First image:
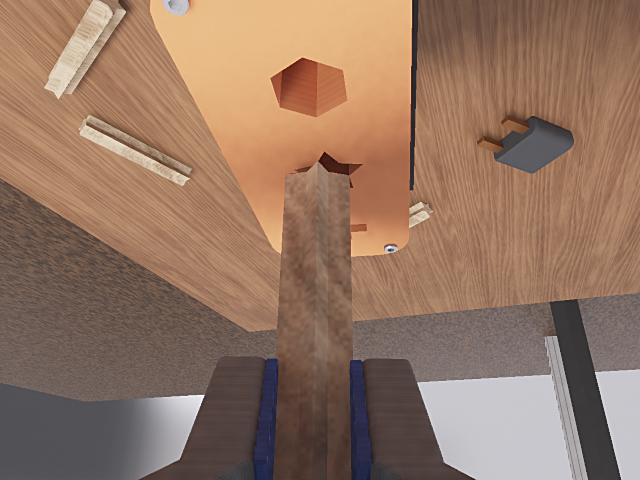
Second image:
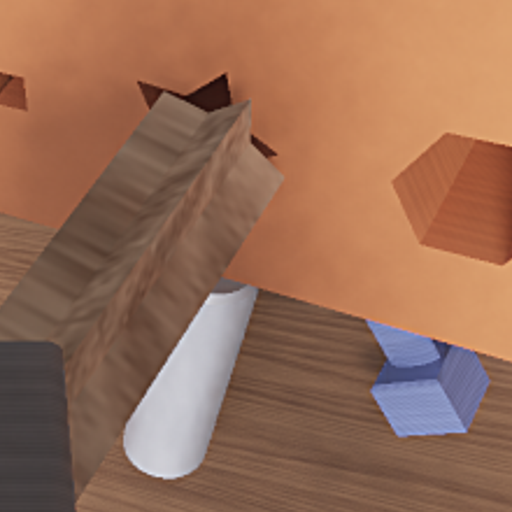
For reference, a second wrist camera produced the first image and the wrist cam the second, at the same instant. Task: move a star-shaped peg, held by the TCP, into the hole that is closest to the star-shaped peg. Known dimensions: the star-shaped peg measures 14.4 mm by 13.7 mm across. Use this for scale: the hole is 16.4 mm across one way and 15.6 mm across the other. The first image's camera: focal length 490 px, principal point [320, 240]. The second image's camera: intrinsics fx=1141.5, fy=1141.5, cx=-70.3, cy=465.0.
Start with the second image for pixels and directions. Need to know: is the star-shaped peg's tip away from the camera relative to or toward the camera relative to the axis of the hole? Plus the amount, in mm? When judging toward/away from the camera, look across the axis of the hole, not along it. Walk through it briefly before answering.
The second image: leading end at [215, 145], hole at [198, 135]
The first image: leading end at [317, 178], hole at [329, 173]
Let g be the gap along the axis, d the offset away from the second image's camera, and s the offset to the right in the second image
s ≈ 2.0 mm
In the second image it looks -0.2 mm out along the axis: 0.69 g + 0.72 d - 0.01 s = -0.2
In the first image it looks -2.8 mm across the axis (right is positive): 0.95 d + 0.32 s = -2.8
Solving: g = 3.5 mm, d = -3.6 mm
So: Toward, 3.6 mm
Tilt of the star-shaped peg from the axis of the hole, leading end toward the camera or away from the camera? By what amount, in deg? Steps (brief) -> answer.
Leading end at [215, 145]
20 mm back along its center line: [123, 277]
If it were straight, that would be at [123, 277]
The difference has a component of 0.0 px toward the camera
At about 7.09 px/mm, that's 0.0 / 7.09 = 0.0 mm
Its rear end leans asin(0.0 / 20) = 0° that way
So: 0 degrees
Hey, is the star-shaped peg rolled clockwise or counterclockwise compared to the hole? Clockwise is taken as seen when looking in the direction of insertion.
Clockwise
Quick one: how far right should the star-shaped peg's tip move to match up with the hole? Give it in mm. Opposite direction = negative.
-2.0
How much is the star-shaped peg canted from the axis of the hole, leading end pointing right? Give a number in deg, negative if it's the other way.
0
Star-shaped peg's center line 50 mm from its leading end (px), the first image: [313, 406]
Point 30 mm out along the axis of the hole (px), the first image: [329, 291]
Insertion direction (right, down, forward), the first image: [0.01, -0.89, 0.46]
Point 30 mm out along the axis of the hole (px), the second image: [59, 330]
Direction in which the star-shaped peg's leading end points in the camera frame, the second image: [0.53, -0.72, 0.44]
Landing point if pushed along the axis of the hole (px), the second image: [230, 124]
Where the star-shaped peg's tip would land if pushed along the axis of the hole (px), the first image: [317, 166]
